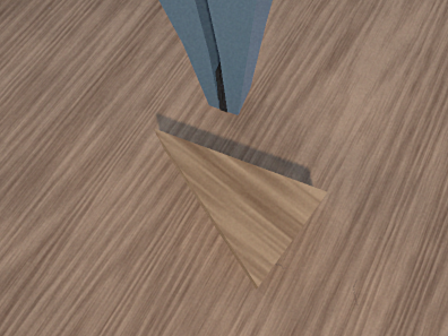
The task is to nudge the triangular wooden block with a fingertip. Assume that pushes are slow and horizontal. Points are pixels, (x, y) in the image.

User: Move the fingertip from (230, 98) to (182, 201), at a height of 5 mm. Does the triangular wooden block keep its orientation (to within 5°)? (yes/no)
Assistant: no
